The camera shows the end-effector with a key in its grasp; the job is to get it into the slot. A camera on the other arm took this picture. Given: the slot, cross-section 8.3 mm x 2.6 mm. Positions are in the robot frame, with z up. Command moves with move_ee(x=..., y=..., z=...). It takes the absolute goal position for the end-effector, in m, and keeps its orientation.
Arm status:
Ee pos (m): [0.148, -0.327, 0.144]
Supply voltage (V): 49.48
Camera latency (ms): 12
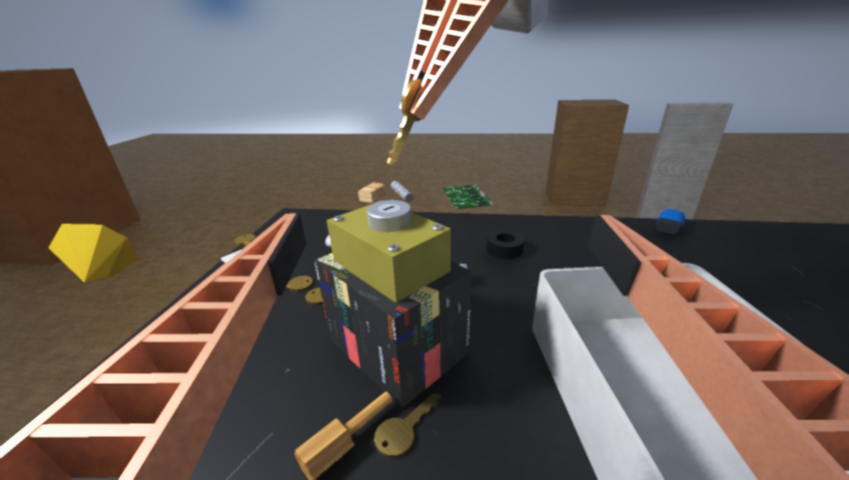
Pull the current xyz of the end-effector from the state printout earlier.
[0.148, -0.327, 0.144]
